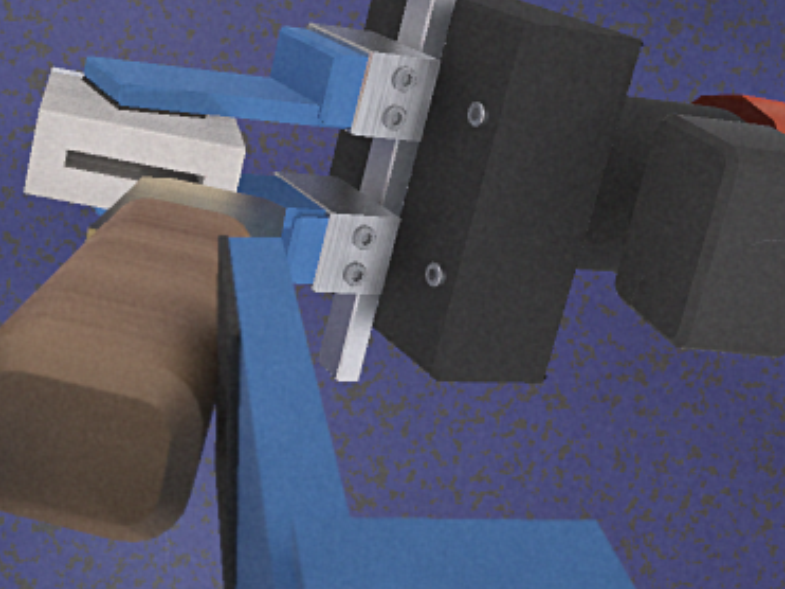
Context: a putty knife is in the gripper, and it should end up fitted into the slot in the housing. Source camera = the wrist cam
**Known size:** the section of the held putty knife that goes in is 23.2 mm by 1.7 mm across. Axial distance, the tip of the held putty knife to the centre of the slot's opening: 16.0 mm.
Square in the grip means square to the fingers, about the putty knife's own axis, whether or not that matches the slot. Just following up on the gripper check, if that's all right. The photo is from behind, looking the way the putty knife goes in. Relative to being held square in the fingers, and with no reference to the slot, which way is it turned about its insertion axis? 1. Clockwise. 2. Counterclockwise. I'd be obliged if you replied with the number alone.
1

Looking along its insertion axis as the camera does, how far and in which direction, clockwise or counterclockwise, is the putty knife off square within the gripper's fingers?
It's 11° clockwise off square in the fingers.

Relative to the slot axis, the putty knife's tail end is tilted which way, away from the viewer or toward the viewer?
toward

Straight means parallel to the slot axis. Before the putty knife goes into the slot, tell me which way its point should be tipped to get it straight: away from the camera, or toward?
Toward

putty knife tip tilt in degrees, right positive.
7

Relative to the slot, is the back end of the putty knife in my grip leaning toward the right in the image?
No

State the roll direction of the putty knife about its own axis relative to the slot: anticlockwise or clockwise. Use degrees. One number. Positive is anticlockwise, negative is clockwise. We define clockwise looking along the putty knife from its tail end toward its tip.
1
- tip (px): [217, 190]
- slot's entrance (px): [134, 171]
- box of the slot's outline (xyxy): [63, 150, 204, 193]
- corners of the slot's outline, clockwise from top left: [67, 150], [204, 176], [200, 193], [63, 167]
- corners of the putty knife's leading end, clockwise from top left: [170, 177], [265, 198], [264, 203], [169, 182]
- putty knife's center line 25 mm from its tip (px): [203, 214]
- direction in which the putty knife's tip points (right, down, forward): [0.15, -0.07, 0.99]
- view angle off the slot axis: 16°
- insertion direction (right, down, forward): [0.00, -0.22, 0.98]
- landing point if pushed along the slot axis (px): [211, 164]
